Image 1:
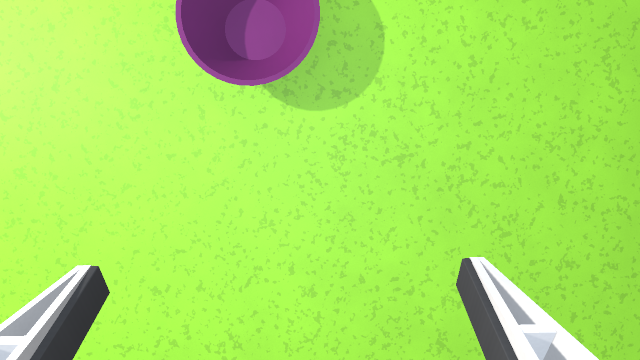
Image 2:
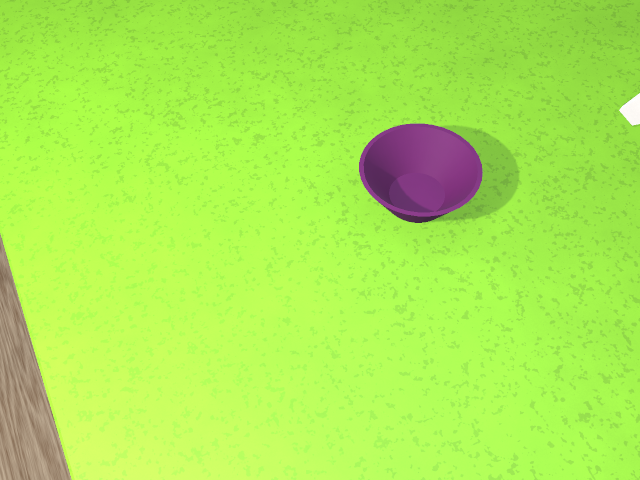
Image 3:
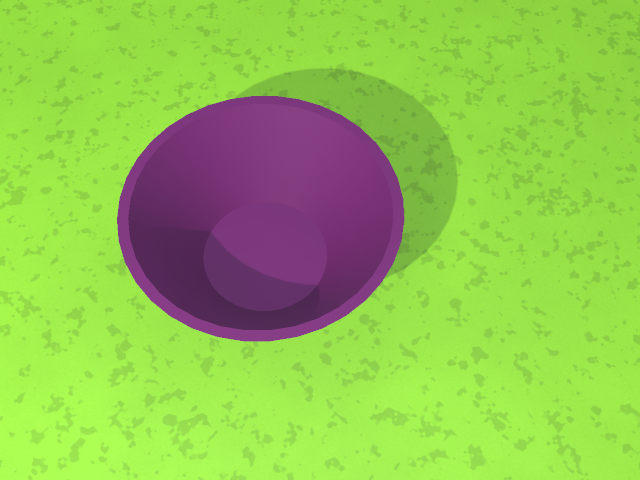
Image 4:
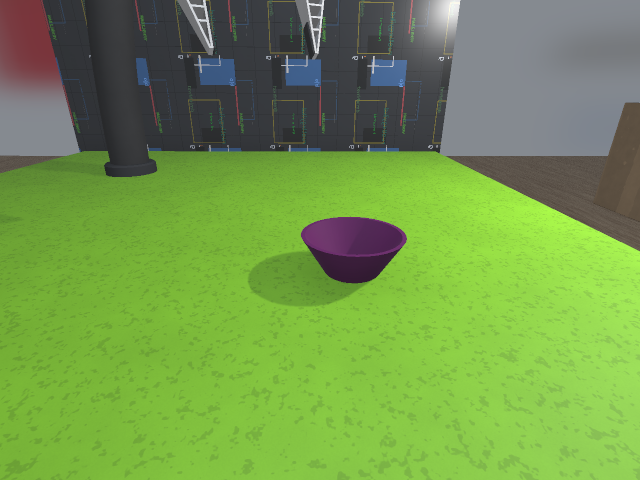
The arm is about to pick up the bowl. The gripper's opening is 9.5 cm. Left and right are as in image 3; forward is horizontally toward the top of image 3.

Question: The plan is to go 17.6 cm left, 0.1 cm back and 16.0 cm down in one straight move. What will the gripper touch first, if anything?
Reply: The bowl
